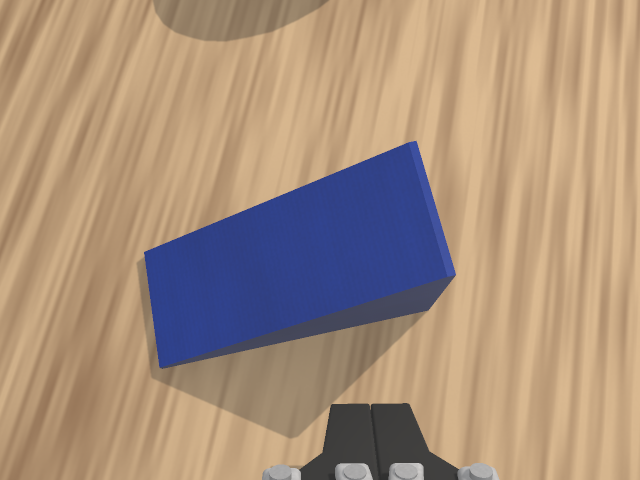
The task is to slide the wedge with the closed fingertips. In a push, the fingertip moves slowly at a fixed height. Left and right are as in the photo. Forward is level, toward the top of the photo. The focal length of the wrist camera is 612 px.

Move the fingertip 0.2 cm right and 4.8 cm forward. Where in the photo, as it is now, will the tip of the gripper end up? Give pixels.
(372, 239)

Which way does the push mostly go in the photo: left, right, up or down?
up

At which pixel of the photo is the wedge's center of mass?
(321, 261)

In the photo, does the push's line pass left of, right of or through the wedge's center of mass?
Right of it

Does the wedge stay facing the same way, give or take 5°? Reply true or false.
false

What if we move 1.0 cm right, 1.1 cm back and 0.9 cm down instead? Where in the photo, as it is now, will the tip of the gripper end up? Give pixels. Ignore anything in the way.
(406, 467)

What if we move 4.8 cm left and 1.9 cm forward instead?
(182, 345)

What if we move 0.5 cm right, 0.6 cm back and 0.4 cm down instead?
(388, 446)
